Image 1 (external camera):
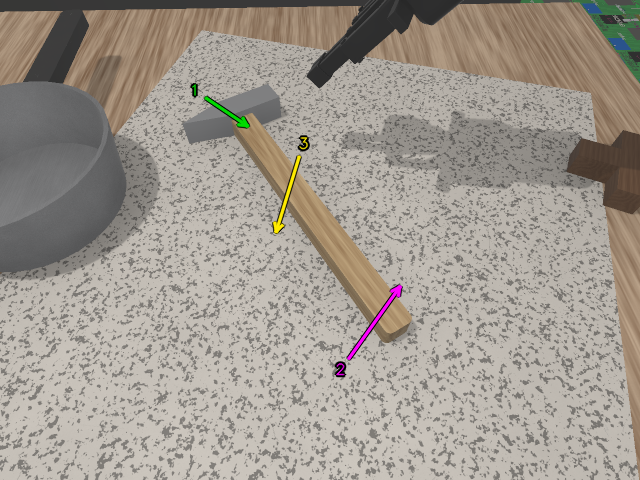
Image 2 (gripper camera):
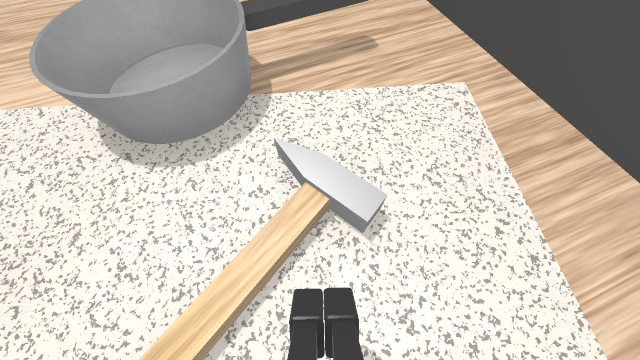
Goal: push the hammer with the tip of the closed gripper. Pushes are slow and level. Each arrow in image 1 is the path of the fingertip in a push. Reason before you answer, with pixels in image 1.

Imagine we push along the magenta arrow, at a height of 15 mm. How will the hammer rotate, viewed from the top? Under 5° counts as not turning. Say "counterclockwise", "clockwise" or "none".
Center of mass: [249, 125]
Path: [348, 358] to [399, 287]
Looking along the push, its line passes 200 mm right of the center of mass.
Pushing on the right turns it counterclockwise.
Answer: counterclockwise
